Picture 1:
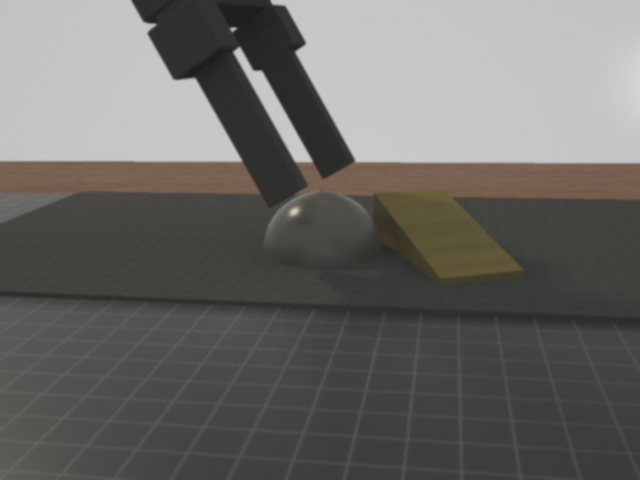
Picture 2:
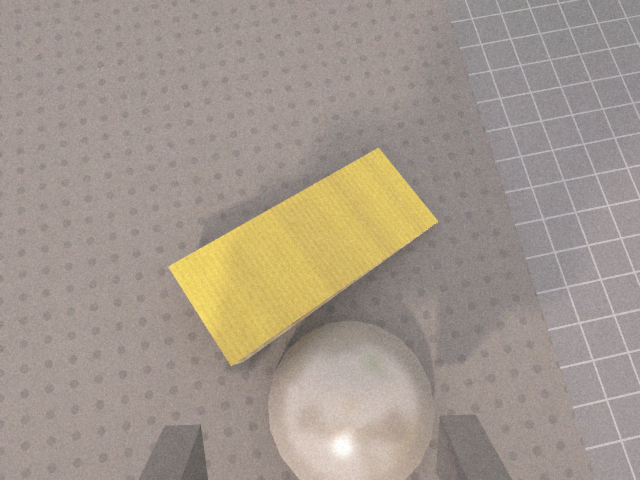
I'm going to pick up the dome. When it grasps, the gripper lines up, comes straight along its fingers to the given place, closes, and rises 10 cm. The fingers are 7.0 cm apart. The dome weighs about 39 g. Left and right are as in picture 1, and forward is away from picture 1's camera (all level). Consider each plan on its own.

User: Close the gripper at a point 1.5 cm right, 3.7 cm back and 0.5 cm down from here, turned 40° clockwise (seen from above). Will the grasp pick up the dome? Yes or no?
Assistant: No

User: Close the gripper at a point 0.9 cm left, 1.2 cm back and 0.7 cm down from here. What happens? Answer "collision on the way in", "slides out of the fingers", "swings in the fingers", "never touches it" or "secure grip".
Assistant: slides out of the fingers

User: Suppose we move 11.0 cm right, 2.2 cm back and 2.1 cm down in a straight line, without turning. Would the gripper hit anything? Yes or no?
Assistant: Yes
